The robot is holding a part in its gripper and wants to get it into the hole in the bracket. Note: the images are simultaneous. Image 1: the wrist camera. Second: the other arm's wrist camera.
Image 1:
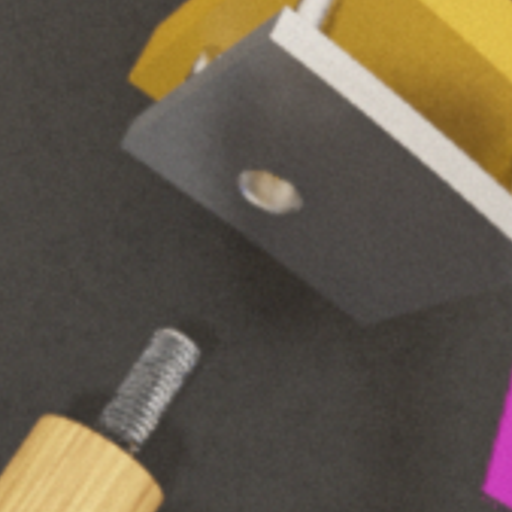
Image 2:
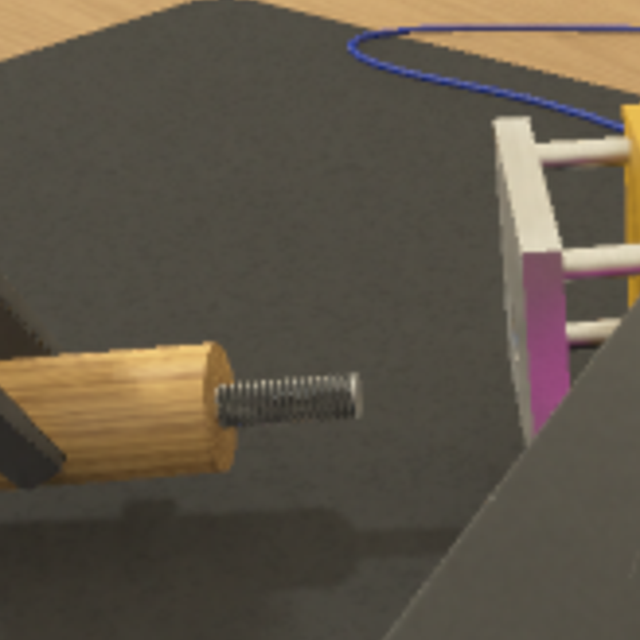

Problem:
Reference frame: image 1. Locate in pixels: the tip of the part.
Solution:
[179, 343]
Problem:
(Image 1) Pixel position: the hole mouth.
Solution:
[269, 192]
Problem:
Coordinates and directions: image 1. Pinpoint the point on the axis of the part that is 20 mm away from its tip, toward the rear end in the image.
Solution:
[110, 446]
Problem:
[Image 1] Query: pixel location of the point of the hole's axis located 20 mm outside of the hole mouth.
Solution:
[220, 294]
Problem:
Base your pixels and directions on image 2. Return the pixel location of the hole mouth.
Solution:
[514, 334]
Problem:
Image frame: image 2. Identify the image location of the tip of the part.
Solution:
[358, 395]
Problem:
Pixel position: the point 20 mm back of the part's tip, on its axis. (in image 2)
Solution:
[237, 405]
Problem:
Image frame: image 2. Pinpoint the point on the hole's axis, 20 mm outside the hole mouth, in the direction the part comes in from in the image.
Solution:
[394, 345]
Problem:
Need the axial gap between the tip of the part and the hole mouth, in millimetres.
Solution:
26.8
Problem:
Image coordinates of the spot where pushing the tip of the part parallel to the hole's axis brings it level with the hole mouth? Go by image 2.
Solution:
[517, 379]
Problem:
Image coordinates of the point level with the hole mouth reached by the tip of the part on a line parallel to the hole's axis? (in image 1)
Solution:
[245, 209]
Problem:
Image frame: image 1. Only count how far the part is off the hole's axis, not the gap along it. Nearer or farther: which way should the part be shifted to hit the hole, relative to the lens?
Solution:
Nearer
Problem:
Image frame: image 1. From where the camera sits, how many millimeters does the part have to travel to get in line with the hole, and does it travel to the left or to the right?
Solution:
2.3 mm, to the right
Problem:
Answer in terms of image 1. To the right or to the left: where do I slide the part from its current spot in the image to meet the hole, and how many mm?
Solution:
To the right, 2.3 mm
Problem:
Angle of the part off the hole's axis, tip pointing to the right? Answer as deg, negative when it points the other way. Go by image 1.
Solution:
6.9
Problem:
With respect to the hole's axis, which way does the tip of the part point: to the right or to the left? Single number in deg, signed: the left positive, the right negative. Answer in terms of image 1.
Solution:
-6.9
